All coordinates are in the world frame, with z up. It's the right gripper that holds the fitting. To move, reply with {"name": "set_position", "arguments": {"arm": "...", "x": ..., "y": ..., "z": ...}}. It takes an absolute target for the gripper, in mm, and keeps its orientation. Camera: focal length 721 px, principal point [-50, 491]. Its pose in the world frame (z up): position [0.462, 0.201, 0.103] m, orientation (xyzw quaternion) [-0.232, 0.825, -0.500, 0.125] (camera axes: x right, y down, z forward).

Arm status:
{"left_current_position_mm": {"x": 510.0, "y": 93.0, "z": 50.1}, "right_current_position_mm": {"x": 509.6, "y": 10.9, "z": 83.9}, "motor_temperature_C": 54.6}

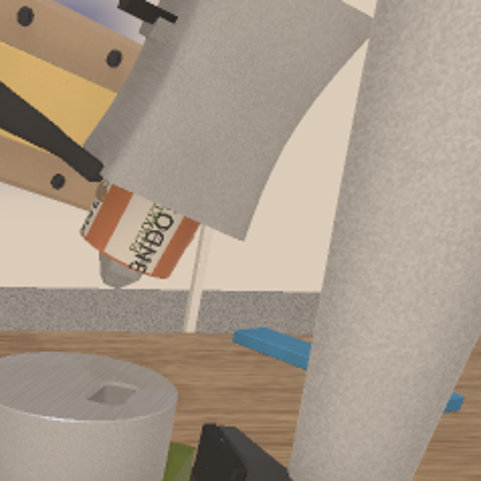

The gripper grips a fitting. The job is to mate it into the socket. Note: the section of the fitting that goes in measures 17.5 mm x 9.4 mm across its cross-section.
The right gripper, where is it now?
{"x": 509.6, "y": 10.9, "z": 83.9}
